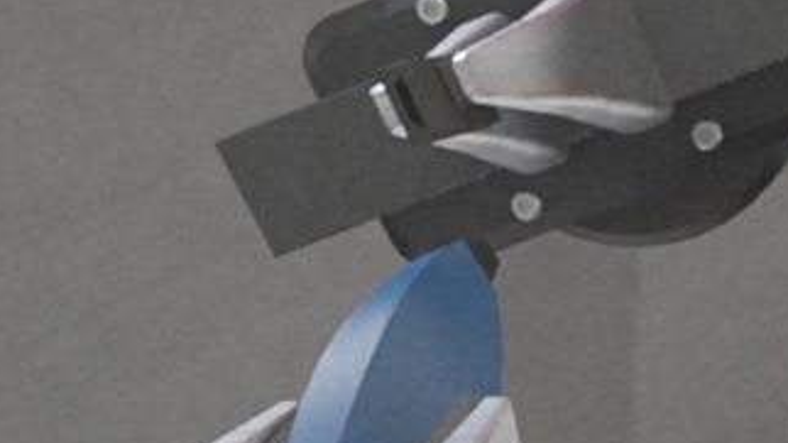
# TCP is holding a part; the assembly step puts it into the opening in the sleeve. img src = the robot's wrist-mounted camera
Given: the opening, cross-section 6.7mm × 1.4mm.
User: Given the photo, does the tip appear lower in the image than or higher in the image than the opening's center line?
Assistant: lower
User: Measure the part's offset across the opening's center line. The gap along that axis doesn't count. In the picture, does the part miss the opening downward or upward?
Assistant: It misses downward in the picture.
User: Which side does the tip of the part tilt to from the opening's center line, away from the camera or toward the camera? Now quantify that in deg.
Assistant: away, 6.0 degrees
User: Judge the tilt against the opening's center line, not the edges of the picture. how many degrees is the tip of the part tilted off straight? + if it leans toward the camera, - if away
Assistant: -6.0°
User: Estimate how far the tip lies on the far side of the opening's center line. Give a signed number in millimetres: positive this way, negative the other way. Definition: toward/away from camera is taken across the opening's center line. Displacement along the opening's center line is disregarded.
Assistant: -3
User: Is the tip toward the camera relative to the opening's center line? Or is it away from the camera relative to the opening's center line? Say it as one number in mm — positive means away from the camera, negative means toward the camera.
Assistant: -3
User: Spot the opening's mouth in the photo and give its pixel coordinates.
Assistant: (408, 103)
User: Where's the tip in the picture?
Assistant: (481, 241)
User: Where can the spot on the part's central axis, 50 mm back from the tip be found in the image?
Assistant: (402, 418)
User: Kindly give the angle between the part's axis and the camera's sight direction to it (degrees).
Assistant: 19.2 degrees
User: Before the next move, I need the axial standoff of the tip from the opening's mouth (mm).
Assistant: 3 mm
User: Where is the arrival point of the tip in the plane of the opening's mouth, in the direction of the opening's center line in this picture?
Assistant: (489, 238)
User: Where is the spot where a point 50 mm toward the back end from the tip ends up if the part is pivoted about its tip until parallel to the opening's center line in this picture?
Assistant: (291, 335)
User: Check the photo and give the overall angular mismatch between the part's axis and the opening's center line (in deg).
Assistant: 12.5 degrees
